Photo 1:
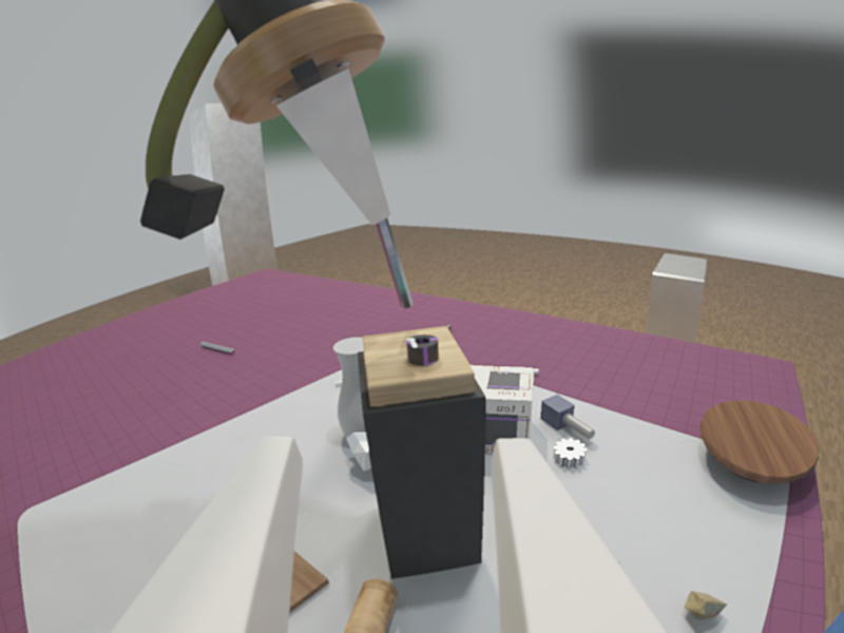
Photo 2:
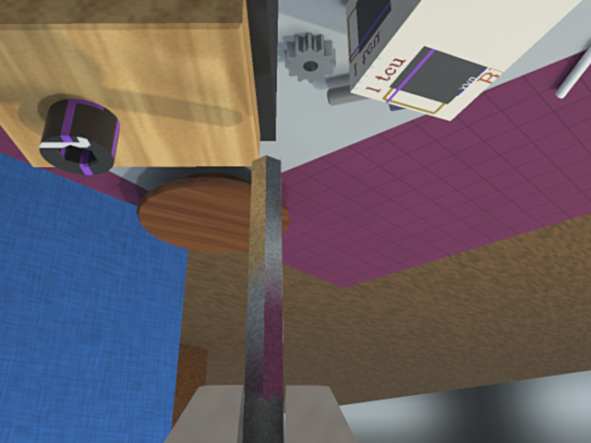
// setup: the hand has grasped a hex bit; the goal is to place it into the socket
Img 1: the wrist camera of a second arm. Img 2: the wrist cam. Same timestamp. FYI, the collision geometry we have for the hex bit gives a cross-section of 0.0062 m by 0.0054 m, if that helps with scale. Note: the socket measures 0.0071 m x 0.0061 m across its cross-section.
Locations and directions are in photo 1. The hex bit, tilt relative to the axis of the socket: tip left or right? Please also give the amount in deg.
12 deg right
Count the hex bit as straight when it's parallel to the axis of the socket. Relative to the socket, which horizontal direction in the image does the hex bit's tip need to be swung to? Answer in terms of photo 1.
Left
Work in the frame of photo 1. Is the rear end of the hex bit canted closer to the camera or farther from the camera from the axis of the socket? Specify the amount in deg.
0 deg
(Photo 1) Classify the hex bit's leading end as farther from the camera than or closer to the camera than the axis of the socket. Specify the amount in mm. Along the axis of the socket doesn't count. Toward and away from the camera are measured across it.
36.2 mm farther
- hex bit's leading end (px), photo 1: (407, 307)
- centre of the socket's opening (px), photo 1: (422, 340)
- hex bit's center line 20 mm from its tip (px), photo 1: (396, 269)
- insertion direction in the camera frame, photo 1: [0.07, 0.93, 0.35]
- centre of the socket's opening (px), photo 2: (77, 156)
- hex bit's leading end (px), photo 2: (266, 165)
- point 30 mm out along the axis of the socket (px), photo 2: (46, 306)
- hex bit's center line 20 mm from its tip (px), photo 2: (265, 252)
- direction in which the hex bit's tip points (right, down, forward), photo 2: [-0.02, -0.78, 0.62]
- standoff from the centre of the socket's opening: 2.7 mm
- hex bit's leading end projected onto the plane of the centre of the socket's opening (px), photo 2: (267, 153)
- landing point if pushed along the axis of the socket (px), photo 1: (407, 312)
